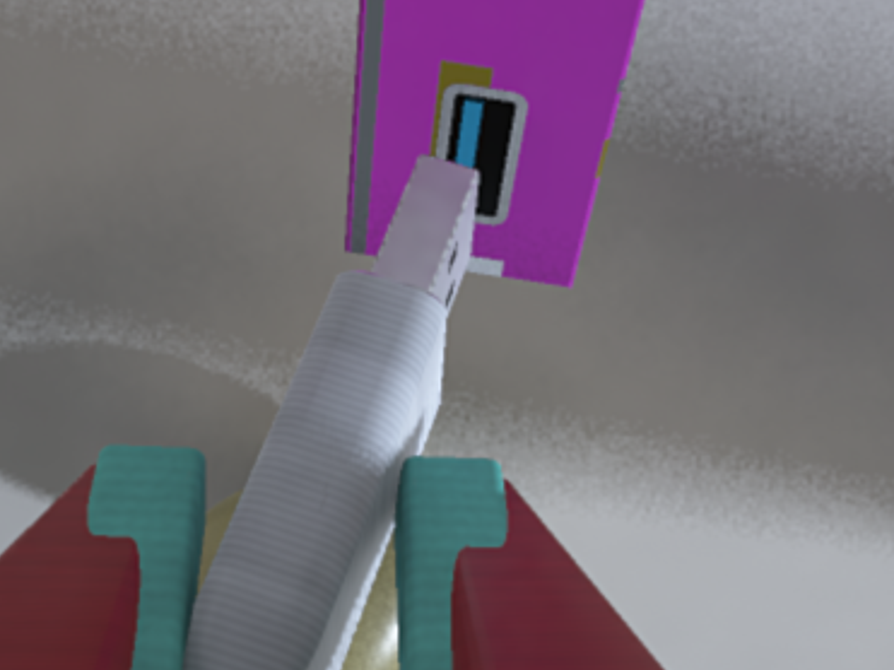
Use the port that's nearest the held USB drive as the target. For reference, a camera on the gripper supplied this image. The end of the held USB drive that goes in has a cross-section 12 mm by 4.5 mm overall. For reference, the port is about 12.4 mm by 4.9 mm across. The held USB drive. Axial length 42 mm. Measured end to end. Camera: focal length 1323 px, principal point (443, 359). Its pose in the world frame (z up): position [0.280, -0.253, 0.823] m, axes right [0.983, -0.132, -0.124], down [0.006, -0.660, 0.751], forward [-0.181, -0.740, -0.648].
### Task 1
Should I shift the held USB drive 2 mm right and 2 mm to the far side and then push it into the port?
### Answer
Not yet. Tilt the held USB drive's back end 10° right and 14° to the near side, pivoting on its tip. Then make that move, and slide it straight in.
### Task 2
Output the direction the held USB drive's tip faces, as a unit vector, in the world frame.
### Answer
[0.23, 0.19, -0.95]
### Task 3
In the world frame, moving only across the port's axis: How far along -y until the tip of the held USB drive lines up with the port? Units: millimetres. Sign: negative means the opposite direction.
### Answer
2
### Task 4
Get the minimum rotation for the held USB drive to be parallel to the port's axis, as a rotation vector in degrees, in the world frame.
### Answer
[-11, 13, 0]
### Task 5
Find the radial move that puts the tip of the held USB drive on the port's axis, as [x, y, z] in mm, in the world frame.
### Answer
[1.1, -2.3, 0.0]
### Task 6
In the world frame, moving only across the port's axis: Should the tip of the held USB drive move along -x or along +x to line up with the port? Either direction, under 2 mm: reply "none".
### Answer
none
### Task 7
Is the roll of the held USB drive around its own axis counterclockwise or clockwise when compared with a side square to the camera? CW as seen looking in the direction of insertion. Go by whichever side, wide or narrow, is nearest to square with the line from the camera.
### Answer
Counterclockwise
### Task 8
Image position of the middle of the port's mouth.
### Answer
(476, 157)
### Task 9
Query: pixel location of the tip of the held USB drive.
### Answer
(446, 206)
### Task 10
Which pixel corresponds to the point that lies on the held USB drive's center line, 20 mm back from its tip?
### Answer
(354, 436)
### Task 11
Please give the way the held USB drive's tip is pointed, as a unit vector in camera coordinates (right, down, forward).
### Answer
[0.32, -0.84, 0.44]
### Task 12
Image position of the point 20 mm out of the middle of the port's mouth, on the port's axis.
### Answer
(446, 342)
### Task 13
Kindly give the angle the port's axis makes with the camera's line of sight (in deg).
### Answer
41
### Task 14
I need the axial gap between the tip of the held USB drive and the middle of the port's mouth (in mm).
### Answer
8
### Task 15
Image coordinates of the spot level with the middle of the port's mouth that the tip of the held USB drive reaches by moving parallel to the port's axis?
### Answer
(459, 135)
